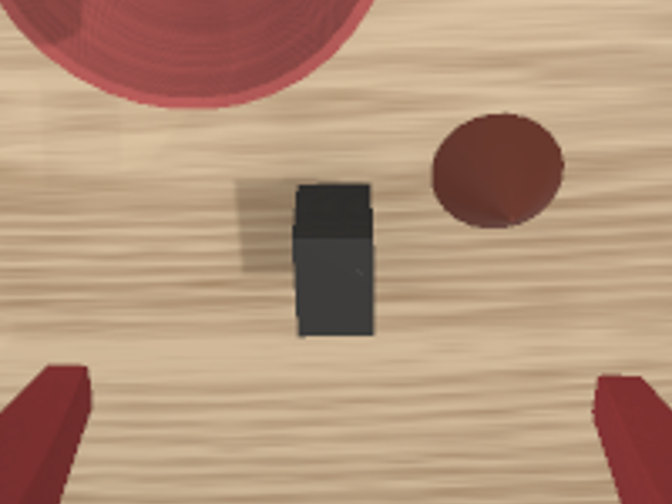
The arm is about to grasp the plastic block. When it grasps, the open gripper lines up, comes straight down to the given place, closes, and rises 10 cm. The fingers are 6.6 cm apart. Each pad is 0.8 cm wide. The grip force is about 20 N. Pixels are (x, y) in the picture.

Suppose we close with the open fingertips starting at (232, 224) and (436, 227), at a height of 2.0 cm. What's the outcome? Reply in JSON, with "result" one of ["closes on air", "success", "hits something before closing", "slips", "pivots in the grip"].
{"result": "success"}
